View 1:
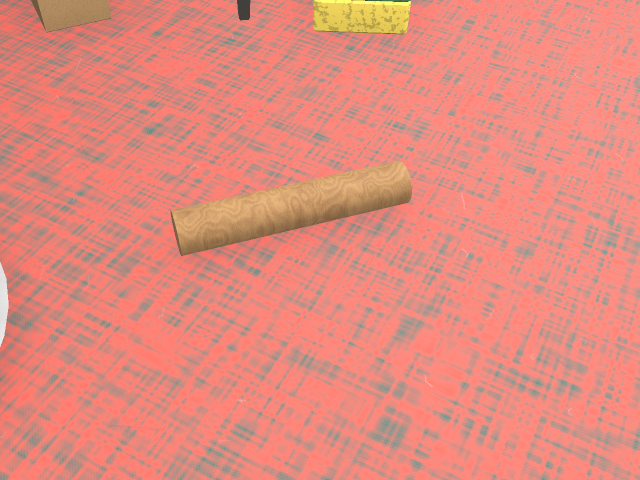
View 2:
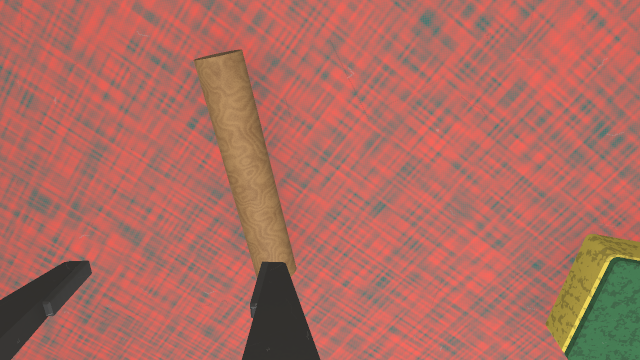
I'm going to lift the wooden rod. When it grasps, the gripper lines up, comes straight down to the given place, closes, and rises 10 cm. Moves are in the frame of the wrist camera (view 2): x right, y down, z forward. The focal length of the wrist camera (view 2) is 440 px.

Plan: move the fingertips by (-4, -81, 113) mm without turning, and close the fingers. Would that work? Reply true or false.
true
